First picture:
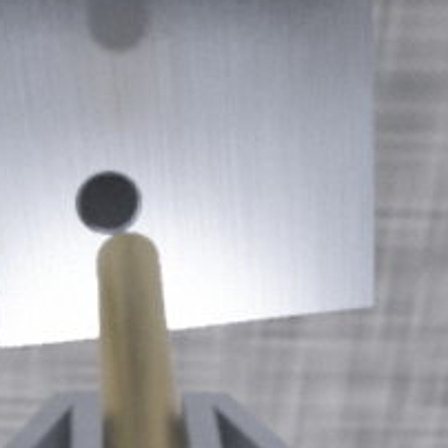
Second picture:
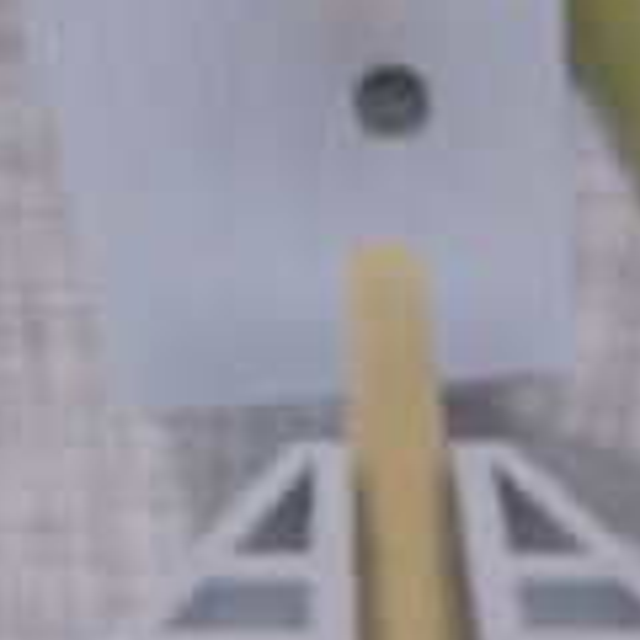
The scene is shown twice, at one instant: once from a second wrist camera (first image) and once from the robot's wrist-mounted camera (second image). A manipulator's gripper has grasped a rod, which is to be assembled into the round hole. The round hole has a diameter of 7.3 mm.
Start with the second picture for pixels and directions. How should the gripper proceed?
Swing the rod's tail end 3 deg further from the camera, pivoting on its tip. Shift the rod 2.2 mm to the right and 3.6 mm nearer to the camera. Then slide it straight in.
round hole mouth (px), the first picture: [108, 203]
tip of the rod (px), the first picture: [128, 261]
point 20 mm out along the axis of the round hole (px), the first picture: [110, 267]
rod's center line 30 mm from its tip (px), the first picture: [139, 415]
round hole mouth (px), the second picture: [390, 104]
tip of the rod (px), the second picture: [383, 277]
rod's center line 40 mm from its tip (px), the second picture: [404, 556]
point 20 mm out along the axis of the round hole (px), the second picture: [401, 197]
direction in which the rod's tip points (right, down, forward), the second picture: [0.00, -0.57, 0.82]
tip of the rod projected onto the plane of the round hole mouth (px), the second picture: [371, 142]
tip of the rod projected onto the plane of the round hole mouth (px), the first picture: [123, 173]
